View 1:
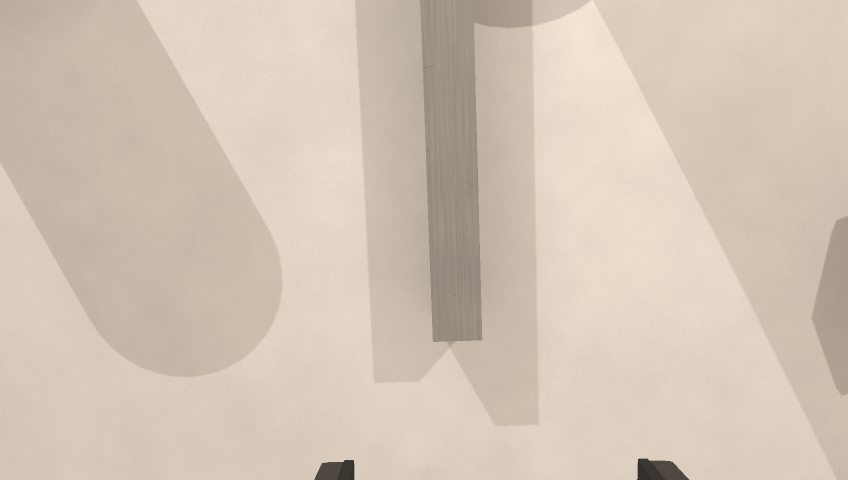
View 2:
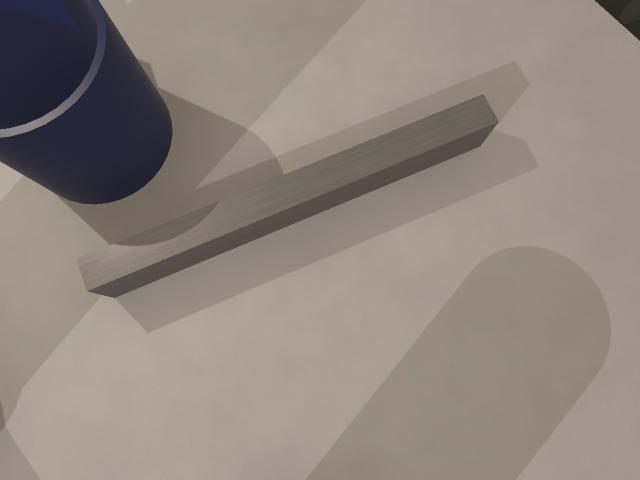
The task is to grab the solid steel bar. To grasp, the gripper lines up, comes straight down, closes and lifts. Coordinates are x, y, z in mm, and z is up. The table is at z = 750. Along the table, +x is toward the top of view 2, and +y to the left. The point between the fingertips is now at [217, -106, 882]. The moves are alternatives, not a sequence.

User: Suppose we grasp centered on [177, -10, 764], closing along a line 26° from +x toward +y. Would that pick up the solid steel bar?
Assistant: Yes

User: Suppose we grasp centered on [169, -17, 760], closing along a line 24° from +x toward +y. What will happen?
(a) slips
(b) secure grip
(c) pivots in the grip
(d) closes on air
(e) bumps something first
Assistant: b

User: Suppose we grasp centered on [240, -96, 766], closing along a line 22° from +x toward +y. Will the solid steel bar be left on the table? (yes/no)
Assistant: yes

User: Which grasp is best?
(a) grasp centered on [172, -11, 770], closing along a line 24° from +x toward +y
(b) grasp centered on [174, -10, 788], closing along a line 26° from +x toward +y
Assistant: (a)

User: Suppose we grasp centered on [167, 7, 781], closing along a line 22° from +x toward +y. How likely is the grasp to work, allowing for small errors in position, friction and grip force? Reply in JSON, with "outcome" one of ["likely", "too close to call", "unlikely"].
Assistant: {"outcome": "too close to call"}

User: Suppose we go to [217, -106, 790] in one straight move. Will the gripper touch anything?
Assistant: No

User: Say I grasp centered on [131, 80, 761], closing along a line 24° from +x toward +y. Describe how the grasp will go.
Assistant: It swings in the fingers, since they grip too far from its center of mass.
